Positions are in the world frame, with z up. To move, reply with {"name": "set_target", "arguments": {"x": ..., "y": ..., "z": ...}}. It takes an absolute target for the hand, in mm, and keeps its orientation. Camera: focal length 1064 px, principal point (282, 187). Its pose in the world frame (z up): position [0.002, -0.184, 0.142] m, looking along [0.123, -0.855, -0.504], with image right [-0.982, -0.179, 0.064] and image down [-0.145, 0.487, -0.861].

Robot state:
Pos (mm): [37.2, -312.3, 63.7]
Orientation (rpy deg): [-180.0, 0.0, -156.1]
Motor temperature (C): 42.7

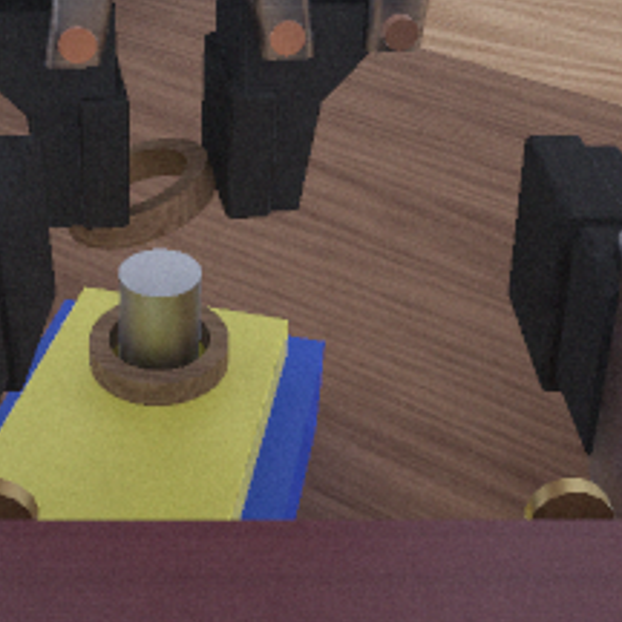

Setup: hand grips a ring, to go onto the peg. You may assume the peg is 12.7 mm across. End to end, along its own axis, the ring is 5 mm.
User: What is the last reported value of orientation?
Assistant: [-180.0, 0.0, -156.1]
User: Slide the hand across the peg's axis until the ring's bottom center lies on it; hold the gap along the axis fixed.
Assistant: {"name": "set_target", "arguments": {"x": 35.5, "y": -315.7, "z": 63.7}}
